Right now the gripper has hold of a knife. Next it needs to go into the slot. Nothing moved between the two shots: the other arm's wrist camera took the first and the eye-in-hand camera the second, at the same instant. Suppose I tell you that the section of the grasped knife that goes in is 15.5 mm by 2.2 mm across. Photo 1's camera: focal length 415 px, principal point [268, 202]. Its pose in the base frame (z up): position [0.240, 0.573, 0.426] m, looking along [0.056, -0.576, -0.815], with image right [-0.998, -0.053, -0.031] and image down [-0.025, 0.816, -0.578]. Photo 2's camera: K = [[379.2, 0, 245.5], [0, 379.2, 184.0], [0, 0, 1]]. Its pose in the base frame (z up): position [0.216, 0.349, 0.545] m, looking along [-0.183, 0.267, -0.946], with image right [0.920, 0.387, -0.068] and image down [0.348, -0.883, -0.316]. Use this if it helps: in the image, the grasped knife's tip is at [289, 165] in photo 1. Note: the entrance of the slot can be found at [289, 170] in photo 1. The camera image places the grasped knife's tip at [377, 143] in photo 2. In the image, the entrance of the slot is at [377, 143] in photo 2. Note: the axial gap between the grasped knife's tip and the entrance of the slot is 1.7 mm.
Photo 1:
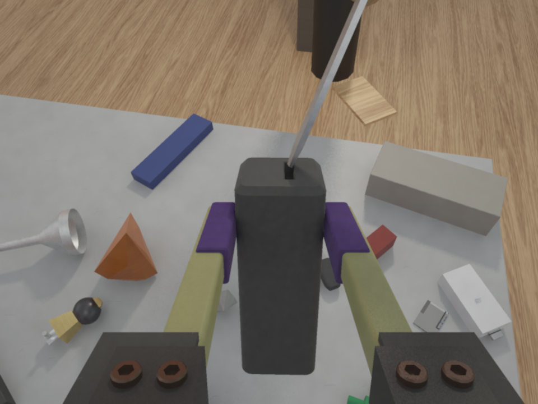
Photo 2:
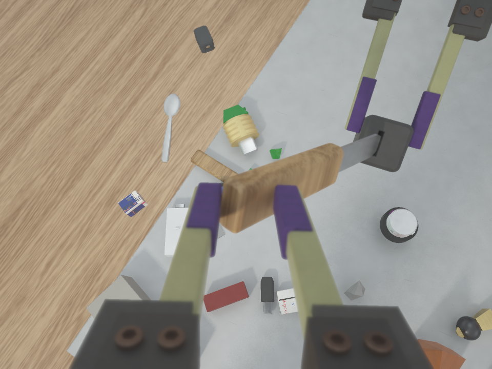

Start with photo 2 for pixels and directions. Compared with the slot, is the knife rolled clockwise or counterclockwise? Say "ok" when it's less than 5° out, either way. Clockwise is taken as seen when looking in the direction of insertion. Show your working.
Across its tip, its midline runs from [375, 150] to [380, 136]
Matched to the slot, that would run from [375, 150] to [380, 136]
So it's rolled about 0°
Final answer: ok
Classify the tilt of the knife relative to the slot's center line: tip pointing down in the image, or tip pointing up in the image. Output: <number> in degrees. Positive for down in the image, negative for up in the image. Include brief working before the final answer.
Tip at [377, 143]
50 mm back along its center line: [343, 158]
If it were straight, that would be at [386, 147]
The difference has a component of 12.5 px down in the image
At about 1.82 px/mm, that's 12.5 / 1.82 = 6.9 mm
Its rear end leans asin(6.9 / 50) = 8° that way, so its tip points up in the image
Final answer: -8
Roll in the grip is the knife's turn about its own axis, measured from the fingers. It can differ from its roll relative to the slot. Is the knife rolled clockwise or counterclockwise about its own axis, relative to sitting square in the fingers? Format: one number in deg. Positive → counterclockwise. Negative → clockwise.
-9
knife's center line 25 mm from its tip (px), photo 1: [317, 101]
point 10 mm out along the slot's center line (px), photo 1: [290, 144]
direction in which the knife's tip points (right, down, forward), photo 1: [-0.39, 0.91, 0.17]
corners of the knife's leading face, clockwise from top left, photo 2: [379, 135], [381, 136], [376, 150], [374, 150]
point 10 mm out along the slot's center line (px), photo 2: [378, 144]
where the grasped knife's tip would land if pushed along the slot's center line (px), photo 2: [377, 143]
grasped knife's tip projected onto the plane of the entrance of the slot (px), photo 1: [289, 170]
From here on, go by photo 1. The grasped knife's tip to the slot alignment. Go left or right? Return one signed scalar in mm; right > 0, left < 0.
0.0
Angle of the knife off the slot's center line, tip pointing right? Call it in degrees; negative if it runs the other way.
-22
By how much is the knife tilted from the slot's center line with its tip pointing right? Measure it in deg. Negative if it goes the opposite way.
-22
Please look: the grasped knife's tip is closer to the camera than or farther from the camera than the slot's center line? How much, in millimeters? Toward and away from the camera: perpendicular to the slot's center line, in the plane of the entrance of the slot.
0.1 mm closer
